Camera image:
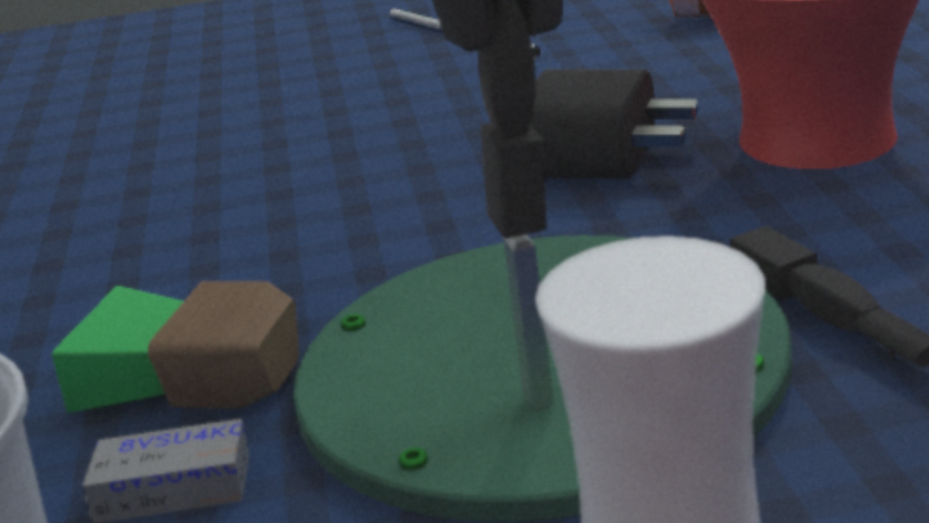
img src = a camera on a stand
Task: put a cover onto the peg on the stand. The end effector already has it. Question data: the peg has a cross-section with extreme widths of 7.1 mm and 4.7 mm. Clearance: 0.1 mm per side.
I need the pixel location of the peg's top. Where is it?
[518, 236]
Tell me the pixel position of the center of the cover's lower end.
[516, 222]
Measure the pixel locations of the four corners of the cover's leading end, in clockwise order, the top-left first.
[485, 213], [528, 204], [548, 230], [503, 240]
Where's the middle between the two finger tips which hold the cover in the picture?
[504, 36]
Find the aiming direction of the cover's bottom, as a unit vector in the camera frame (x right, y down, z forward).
[0.04, 0.90, 0.42]
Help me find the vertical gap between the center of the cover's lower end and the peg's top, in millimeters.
3
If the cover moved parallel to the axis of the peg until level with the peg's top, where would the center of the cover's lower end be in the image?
[518, 236]
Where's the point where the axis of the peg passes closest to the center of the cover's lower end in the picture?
[516, 222]
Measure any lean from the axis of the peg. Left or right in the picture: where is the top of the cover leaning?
Right
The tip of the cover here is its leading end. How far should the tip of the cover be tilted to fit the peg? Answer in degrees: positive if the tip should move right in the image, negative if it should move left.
+2.8°
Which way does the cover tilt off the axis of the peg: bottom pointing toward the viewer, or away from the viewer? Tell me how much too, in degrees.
4.8° away
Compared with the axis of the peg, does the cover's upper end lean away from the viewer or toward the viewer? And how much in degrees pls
4.8° toward
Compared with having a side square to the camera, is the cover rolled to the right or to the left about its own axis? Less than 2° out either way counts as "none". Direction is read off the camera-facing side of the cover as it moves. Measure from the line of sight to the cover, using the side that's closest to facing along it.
Right
